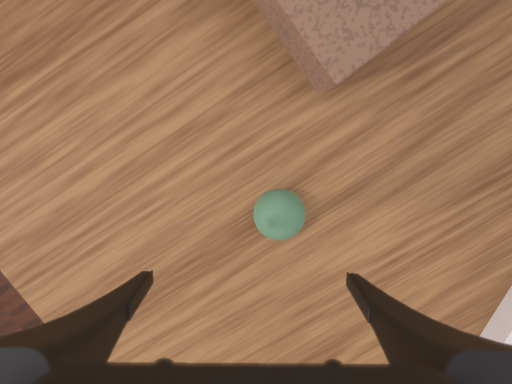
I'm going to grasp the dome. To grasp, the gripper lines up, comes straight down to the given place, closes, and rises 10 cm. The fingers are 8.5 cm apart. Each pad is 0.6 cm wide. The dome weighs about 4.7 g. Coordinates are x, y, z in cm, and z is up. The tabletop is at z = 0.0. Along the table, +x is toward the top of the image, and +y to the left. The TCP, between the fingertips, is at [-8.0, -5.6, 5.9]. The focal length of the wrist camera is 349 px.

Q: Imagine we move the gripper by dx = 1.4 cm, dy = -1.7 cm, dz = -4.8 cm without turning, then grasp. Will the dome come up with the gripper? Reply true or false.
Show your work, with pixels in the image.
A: Open fingertips: [205, 217] and [354, 218]
Their height above the table: 1.0 cm
Way in: clear.
The fingers overlap it by 0.5 cm from their tips.
They meet a corner or a slope.
That's too steep for friction to hold.
Answer: false
